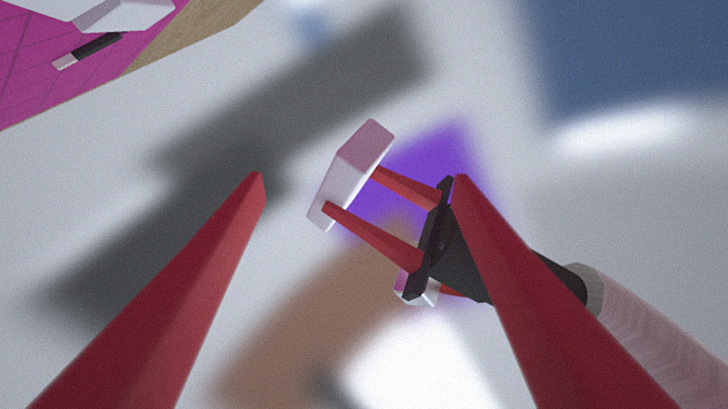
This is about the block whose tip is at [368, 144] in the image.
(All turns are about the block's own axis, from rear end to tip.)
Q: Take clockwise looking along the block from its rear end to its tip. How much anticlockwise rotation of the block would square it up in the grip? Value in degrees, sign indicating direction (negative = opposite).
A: -11
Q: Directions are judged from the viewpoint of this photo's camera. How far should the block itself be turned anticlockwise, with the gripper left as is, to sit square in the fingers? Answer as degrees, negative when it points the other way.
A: 11
